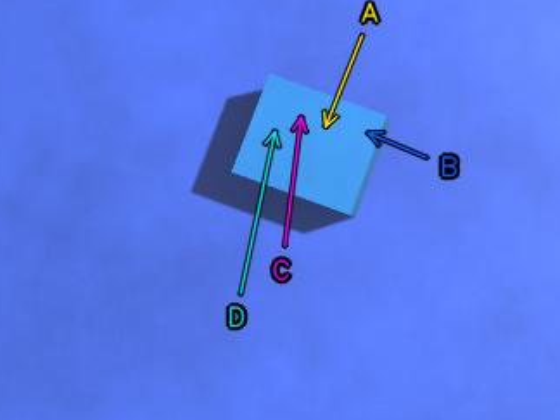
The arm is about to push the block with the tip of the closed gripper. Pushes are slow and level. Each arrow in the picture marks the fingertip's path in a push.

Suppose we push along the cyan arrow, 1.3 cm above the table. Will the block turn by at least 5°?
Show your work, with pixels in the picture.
The push goes from [240, 294] to [274, 131].
In the picture, it goes mostly up.
The center of mass is at [313, 147].
The push's line passes left of the center of mass.
Pushing up, left of the center of mass, turns it clockwise.
Answer: Yes
